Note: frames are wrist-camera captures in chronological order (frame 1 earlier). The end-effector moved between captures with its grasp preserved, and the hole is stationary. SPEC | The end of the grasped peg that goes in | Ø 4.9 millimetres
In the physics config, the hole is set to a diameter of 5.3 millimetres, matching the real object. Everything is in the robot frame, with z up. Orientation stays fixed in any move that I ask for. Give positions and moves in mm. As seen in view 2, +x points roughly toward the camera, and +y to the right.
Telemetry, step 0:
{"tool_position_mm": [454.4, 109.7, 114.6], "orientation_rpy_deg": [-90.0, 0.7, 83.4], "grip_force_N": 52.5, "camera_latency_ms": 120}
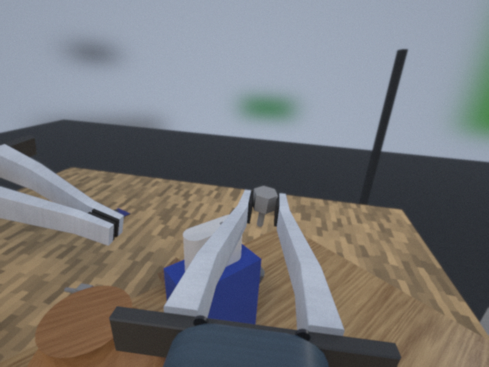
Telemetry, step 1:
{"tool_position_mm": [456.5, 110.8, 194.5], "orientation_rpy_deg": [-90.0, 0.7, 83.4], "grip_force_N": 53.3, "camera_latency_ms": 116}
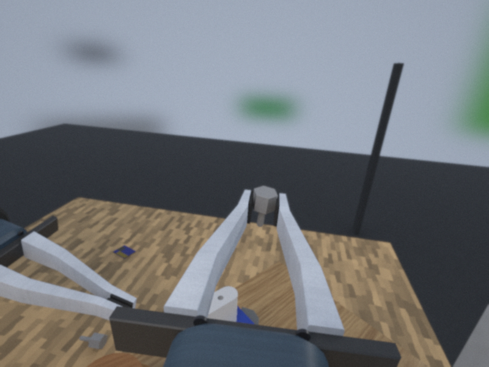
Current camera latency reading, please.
116 ms
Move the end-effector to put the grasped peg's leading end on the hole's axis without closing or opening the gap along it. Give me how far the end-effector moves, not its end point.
[-7.6, -29.2, 0.0]
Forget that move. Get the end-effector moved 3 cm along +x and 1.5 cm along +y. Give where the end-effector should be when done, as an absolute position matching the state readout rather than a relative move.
[486.5, 125.8, 194.5]
